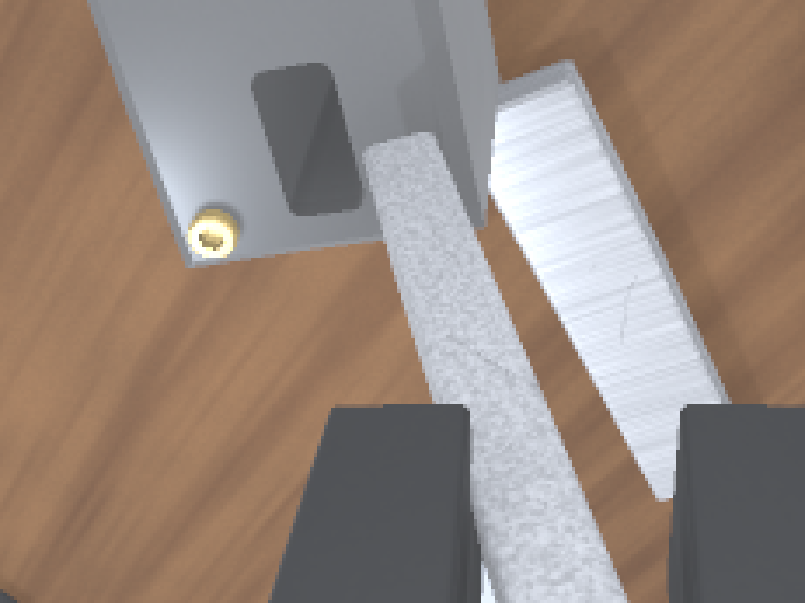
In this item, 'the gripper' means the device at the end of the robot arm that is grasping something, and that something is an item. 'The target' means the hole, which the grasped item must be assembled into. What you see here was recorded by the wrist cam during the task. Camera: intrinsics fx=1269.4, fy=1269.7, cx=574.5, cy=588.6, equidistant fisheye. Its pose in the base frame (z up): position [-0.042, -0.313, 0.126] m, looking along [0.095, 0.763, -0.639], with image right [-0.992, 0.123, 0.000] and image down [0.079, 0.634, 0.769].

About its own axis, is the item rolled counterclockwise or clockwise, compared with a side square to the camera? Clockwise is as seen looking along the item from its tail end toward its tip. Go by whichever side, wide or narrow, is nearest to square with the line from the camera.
Clockwise
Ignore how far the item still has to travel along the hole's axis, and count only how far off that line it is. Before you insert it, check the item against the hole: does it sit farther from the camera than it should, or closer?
Farther
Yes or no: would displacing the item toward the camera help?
Yes
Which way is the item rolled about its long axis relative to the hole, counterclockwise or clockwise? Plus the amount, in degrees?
0.0 degrees
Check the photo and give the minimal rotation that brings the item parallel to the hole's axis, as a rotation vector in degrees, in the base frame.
[-1, 16, 0]
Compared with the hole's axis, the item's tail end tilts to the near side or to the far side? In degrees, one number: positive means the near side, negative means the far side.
7.3
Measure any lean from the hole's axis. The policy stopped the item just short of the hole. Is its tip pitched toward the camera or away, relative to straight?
Its tip is pitched away from the camera.
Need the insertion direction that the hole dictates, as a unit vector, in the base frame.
[0.00, 0.00, -1.00]
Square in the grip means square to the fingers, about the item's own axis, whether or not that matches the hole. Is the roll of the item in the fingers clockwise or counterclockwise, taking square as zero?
Counterclockwise
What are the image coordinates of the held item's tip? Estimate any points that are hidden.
[413, 206]
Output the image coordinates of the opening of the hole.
[309, 142]
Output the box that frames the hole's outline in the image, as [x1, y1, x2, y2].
[246, 59, 368, 219]
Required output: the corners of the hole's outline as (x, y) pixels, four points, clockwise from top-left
[246, 74], [328, 59], [368, 207], [291, 219]
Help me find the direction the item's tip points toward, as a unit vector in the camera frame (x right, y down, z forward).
[-0.27, -0.71, 0.65]
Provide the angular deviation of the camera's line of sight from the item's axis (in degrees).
30.9
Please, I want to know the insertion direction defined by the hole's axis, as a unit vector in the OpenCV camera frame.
[0.00, -0.77, 0.64]
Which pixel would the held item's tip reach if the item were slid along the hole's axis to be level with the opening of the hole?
[417, 184]
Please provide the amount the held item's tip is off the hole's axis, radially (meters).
0.0115
